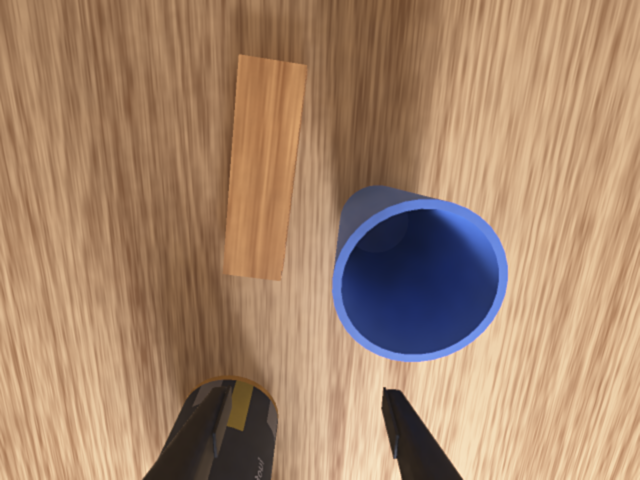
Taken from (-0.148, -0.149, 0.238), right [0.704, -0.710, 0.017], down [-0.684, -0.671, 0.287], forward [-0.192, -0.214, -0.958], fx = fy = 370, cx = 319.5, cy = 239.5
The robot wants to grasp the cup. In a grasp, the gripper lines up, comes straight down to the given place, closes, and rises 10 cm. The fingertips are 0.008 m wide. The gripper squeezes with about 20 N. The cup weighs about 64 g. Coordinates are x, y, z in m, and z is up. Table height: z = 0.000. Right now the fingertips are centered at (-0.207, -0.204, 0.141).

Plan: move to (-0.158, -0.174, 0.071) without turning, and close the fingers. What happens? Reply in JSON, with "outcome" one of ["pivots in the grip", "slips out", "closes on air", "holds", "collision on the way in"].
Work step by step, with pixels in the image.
Open fingertips: (285, 185) and (389, 188)
Their height above the table: 0.071 m
Way in: a finger hits the cup at (410, 201).
Answer: {"outcome": "collision on the way in"}

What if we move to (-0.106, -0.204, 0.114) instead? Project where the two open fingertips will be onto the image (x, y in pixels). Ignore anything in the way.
(451, 153) and (591, 157)

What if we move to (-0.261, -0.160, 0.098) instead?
(90, 342) and (201, 344)

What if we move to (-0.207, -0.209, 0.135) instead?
(248, 392) and (389, 393)

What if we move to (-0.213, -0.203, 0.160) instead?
(198, 457) and (374, 458)
